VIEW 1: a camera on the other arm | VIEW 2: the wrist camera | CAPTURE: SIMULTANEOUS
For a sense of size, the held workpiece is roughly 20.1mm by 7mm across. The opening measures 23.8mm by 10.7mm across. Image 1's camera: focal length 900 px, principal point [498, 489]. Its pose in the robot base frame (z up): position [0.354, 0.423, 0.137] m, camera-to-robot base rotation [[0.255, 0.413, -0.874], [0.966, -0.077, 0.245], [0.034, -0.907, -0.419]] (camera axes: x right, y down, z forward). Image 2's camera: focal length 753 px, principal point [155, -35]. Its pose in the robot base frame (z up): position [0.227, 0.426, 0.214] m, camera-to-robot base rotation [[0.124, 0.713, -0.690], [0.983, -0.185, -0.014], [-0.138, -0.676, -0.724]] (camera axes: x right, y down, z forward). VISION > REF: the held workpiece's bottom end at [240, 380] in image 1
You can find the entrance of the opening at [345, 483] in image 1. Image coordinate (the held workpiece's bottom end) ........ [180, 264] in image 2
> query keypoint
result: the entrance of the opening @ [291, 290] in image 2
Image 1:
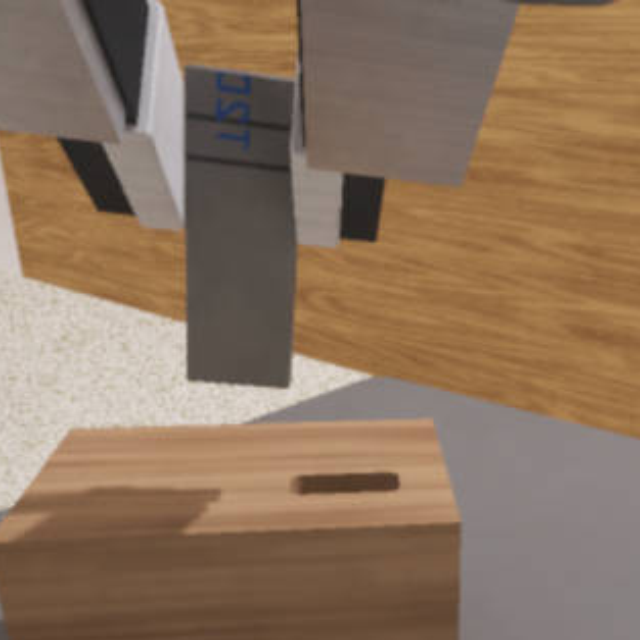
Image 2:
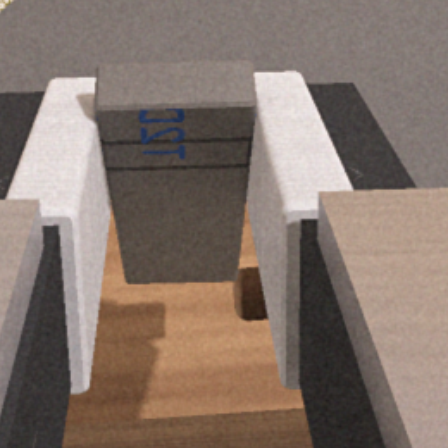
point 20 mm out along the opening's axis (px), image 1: [341, 397]
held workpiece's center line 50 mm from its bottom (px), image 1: [245, 116]
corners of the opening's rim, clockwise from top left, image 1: [291, 475], [397, 471], [401, 491], [289, 495]
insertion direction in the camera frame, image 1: [-0.03, 0.91, 0.42]
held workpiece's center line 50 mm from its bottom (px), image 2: [175, 114]
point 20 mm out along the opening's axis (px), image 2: [290, 250]
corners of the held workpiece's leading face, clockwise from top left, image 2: [127, 248], [232, 246], [235, 280], [127, 282]
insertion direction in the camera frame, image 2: [0.14, 0.68, 0.72]
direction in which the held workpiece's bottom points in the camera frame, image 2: [0.04, 0.68, 0.73]
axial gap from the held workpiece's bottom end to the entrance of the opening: 24.8 mm
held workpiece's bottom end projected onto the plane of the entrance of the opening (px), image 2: [194, 311]
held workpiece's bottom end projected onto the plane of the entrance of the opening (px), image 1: [250, 491]

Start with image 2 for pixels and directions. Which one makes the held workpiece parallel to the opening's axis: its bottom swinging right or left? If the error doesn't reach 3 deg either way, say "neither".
right

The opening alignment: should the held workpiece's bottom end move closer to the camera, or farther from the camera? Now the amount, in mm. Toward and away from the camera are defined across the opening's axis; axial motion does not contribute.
farther, 1.7 mm

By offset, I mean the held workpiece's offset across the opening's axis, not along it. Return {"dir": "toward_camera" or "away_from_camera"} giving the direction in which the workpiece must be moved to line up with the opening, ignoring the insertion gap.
{"dir": "away_from_camera"}

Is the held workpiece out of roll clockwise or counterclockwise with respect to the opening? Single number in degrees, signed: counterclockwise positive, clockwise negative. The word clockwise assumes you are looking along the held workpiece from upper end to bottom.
-1

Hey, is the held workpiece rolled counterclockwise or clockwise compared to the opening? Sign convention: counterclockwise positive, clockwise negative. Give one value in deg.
-1

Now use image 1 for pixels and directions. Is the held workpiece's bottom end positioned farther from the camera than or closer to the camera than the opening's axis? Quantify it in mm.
closer, 1.4 mm

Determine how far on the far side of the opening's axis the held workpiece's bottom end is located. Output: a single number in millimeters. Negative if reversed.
-1.4
